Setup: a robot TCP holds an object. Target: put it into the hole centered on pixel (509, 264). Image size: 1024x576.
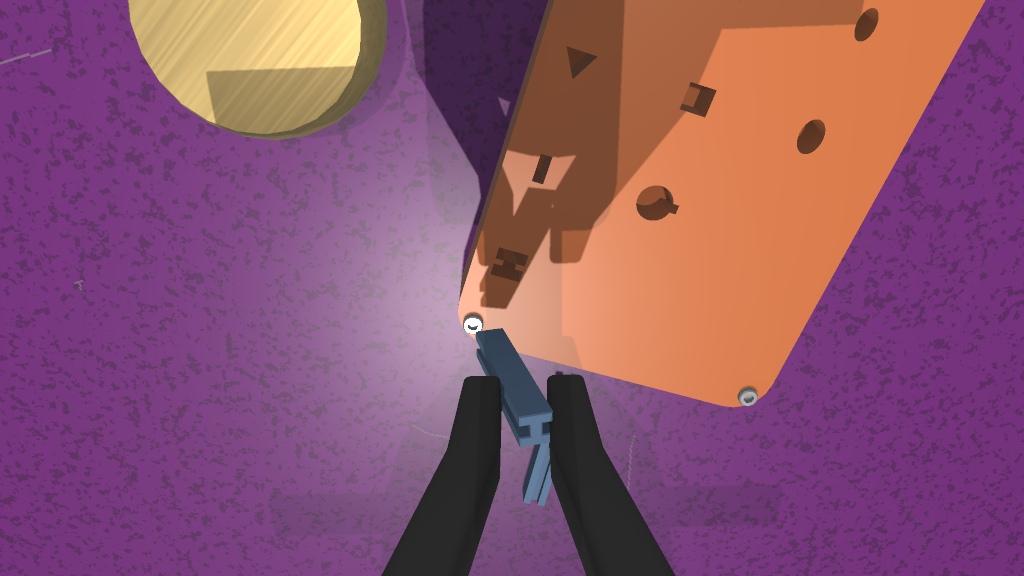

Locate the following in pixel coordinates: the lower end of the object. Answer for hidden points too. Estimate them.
[489, 342]

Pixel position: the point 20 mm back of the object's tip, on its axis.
[507, 375]

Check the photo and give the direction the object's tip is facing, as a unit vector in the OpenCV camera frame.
[-0.25, -0.32, 0.91]

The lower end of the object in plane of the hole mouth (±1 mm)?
no

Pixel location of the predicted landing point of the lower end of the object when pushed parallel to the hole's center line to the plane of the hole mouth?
[489, 318]

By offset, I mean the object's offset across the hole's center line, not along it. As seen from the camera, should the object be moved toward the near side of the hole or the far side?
near

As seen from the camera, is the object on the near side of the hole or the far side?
far

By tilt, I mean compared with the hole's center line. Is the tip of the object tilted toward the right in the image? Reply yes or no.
no

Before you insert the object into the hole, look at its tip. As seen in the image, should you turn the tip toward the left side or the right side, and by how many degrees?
The right side, 13 degrees

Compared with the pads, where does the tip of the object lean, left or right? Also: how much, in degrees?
15 degrees left

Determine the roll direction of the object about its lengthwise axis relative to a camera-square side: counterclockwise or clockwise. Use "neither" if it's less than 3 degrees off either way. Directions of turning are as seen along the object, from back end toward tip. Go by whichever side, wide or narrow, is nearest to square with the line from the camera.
clockwise

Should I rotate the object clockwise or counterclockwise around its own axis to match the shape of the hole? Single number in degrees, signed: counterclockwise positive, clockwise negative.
-19

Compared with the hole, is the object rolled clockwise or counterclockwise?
counterclockwise

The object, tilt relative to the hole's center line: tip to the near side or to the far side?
far side

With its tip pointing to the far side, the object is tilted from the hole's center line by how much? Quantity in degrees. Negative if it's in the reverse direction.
6

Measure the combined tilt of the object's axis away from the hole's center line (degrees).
14
